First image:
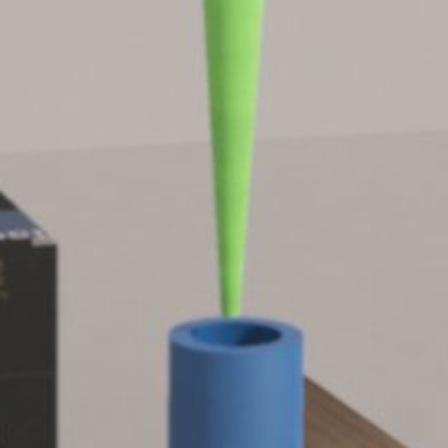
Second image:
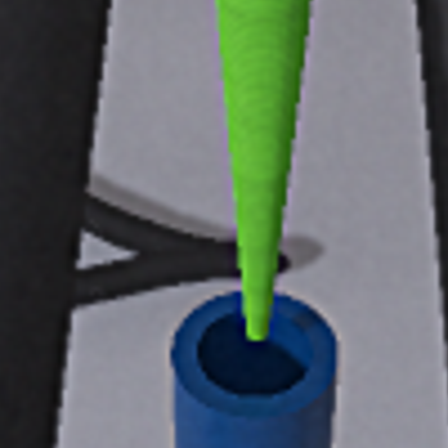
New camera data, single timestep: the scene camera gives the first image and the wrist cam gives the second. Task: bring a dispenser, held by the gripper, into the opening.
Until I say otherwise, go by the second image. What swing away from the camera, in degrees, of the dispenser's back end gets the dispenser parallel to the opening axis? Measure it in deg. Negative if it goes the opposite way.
0

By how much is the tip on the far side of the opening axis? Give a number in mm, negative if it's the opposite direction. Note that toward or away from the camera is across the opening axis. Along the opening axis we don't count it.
0.6
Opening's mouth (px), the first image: (235,334)
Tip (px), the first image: (229,314)
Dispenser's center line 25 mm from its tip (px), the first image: (232,57)
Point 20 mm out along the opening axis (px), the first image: (237,129)
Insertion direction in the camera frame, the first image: [0.00, 0.99, 0.15]
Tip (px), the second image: (257,331)
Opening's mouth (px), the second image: (254,352)
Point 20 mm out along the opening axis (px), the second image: (257,182)
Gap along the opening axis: 2.0 mm
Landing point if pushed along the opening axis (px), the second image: (257,346)
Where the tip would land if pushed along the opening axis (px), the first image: (229,334)
